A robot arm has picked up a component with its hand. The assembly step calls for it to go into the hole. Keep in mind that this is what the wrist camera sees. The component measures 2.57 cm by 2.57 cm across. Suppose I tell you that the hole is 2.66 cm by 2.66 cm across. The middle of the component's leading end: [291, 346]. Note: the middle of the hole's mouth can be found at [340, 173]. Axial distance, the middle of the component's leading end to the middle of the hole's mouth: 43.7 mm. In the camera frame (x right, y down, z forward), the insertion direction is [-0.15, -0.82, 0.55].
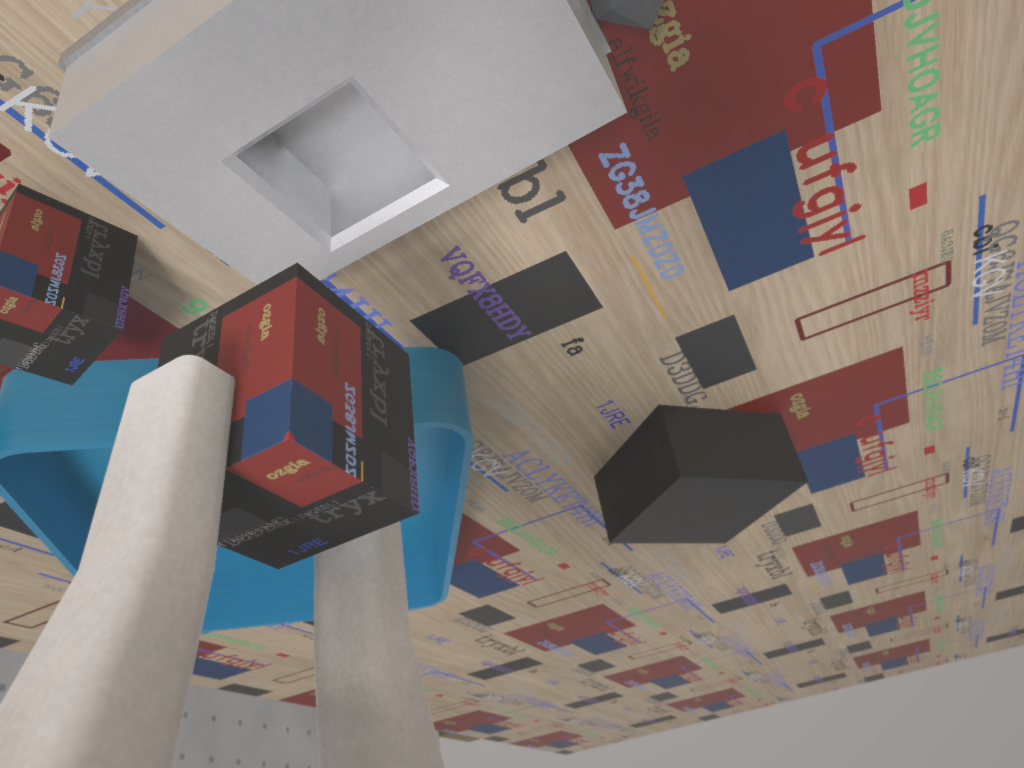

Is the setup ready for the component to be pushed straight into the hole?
Not yet. Tilt the component's back end 2° away from the viewer, pivoting on its leading end. Move the component 8.6 mm to the right and 3.4 mm away from the viewer. Then guide it straight in.
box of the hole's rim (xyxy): [235, 88, 437, 243]
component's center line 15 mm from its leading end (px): [287, 428]
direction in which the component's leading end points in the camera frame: [-0.13, -0.80, 0.59]
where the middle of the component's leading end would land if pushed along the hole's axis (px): [292, 157]
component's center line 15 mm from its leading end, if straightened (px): [290, 430]
